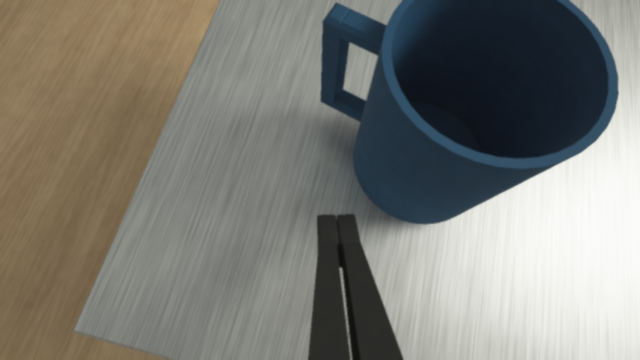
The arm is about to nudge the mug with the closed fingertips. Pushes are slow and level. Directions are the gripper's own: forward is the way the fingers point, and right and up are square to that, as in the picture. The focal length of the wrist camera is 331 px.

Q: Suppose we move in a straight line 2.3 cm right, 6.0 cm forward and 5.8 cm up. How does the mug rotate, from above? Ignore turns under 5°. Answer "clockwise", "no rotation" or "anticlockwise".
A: clockwise

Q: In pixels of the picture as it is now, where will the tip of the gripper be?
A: (372, 73)

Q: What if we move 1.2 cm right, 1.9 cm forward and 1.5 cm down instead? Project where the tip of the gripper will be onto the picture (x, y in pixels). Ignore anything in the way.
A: (355, 227)

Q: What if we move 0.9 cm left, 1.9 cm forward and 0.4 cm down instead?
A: (315, 211)
